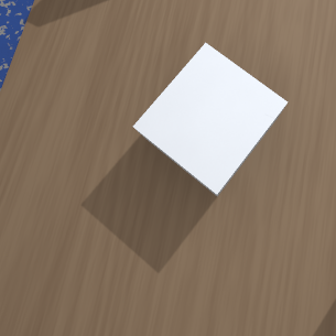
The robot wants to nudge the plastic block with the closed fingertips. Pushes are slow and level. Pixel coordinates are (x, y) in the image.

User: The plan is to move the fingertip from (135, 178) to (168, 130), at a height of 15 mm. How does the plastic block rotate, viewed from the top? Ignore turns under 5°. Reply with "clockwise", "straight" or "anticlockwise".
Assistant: clockwise

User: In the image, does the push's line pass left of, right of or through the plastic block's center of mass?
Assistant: Left of it

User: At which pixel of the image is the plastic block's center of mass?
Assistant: (211, 121)
